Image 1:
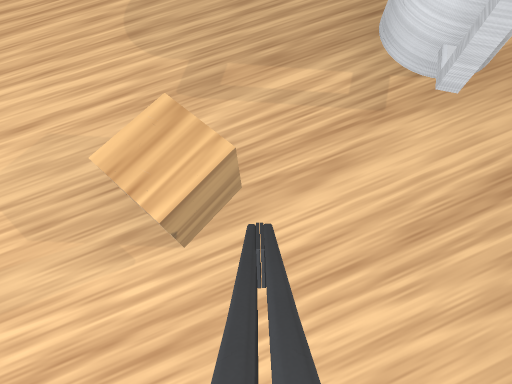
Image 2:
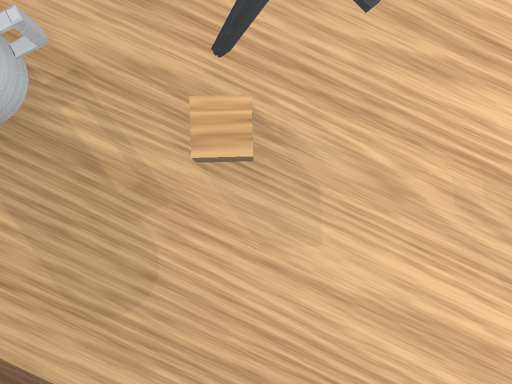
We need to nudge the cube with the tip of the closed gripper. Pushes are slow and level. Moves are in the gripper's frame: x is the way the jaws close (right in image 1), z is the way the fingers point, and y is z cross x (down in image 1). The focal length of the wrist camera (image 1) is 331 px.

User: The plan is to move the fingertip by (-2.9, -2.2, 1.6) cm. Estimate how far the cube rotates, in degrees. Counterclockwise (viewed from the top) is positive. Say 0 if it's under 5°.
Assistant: 0

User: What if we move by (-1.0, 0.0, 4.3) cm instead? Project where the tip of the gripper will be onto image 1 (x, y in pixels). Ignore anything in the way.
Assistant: (239, 207)

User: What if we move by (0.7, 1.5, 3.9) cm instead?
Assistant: (273, 235)

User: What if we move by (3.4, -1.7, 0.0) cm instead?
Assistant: (345, 193)

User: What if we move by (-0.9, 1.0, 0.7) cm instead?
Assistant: (240, 254)
